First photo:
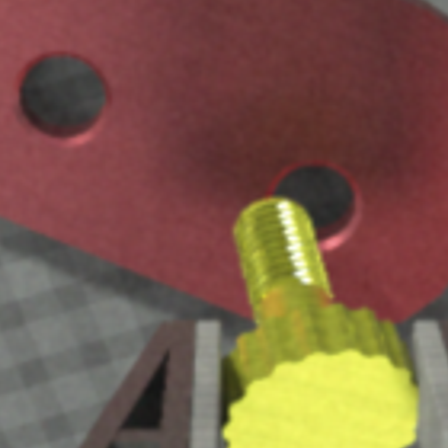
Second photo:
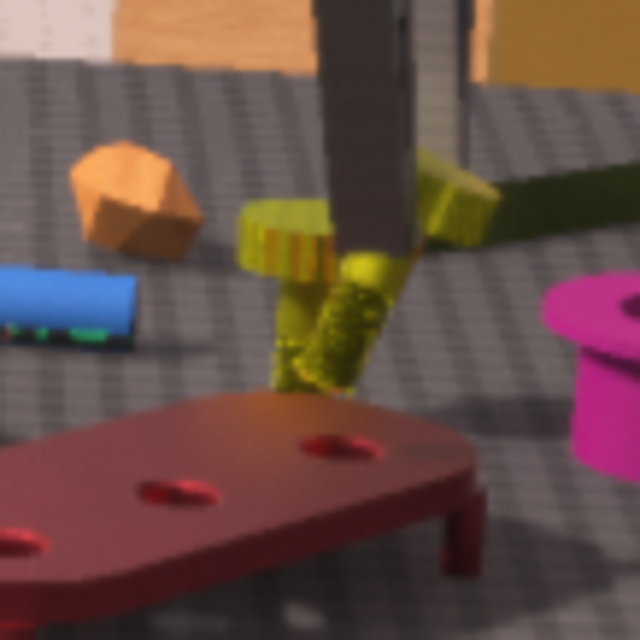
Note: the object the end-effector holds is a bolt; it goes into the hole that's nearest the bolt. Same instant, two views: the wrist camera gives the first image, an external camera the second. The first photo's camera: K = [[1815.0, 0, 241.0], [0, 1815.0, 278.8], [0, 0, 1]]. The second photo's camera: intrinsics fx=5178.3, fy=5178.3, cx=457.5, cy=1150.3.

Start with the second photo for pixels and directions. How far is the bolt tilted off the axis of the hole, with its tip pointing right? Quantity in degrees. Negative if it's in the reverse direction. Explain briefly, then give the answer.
Tip at (323,381)
20 mm back along its center line: (396,227)
If it were straight, that would be at (335,214)
The difference has a component of 61.6 px right
At about 8.59 px/mm, that's 61.6 / 8.59 = 7.2 mm
Its rear end leans asin(7.2 / 20) = 21° that way, so its tip points left
Answer: -21

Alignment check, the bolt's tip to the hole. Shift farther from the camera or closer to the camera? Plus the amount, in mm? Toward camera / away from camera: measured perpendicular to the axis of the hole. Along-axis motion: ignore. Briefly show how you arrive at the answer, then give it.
The second photo: tip at (323,381), hole at (340,448)
The first photo: tip at (271,225), hole at (313,206)
Let g be the gap along the axis, d the offset away from the second photo's camera, and s the offset to the right in the second photo
s ≈ -2.5 mm
In the second photo it looks 7.6 mm out along the axis: 0.96 g + 0.28 d = 7.6
In the first photo it looks -4.6 mm across the axis (right is positive): 0.99 d + 0.14 s = -4.6
Solving: g = 9.2 mm, d = -4.3 mm
Answer: Farther, 4.3 mm

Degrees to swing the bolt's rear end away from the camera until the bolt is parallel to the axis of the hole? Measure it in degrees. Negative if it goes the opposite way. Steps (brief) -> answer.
If it were straight, the bolt would be seen about 75° from end-on
It's seen about 80° from end-on
Its rear end leans 80 - 75 = 5° farther from the camera, so its tip points closer to the camera
Answer: -5
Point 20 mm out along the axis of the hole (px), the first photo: (320,279)
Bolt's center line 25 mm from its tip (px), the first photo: (317,397)
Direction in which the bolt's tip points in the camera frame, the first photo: [-0.16, -0.67, 0.72]
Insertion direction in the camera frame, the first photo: [0.00, -0.40, 0.92]
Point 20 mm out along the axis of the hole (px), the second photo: (352,284)
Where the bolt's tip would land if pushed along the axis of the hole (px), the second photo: (318,456)
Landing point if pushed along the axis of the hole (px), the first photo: (270,194)

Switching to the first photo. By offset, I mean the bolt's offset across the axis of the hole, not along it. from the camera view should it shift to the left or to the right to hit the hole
to the right
